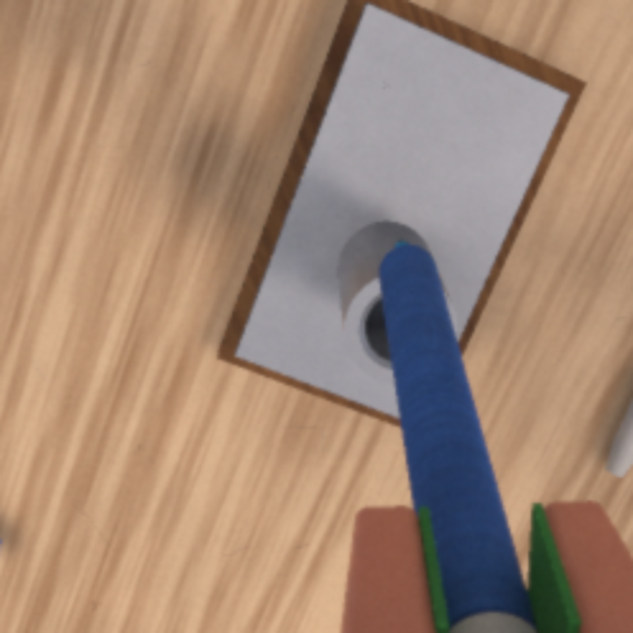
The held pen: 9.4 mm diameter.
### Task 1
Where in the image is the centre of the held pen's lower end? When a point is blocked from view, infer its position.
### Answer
(401, 241)
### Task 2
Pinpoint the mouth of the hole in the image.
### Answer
(400, 329)
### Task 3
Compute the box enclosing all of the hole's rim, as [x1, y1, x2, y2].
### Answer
[365, 294, 436, 364]
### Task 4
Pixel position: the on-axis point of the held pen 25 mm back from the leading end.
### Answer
(410, 286)
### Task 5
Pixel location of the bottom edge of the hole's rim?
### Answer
(400, 364)
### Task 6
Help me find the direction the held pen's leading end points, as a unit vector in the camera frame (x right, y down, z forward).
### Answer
[-0.04, -0.52, 0.85]
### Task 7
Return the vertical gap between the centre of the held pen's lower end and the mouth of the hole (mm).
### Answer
1
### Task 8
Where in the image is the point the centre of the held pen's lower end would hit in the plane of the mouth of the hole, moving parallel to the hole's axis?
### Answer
(400, 239)
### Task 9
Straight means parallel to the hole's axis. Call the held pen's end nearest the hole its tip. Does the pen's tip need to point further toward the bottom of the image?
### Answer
Yes
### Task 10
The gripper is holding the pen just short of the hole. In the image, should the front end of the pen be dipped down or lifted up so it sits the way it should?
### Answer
down
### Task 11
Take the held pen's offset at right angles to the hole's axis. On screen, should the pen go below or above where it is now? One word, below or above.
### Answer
below
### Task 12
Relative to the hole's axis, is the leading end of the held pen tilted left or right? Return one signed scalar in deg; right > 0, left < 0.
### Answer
0.7
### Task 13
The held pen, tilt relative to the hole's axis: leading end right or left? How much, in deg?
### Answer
0.7° right
